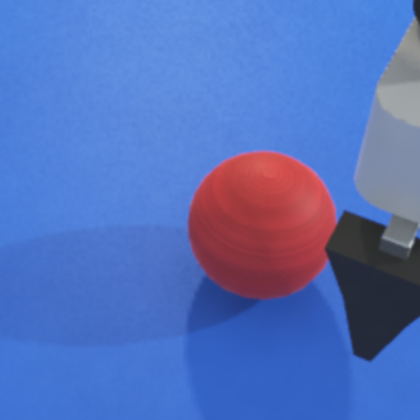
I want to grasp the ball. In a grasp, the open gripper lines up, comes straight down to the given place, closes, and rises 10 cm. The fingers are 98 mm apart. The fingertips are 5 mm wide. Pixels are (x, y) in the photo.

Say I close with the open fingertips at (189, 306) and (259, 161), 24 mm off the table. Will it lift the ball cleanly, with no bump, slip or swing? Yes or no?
Yes
